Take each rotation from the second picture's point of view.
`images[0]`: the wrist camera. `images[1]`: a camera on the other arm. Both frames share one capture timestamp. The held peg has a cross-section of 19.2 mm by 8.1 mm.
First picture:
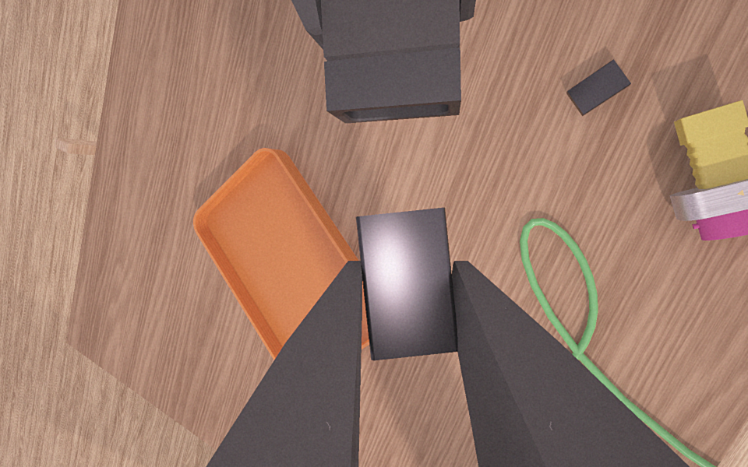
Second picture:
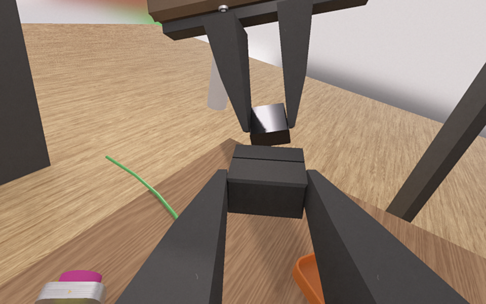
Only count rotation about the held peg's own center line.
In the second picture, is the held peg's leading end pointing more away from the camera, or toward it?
Toward
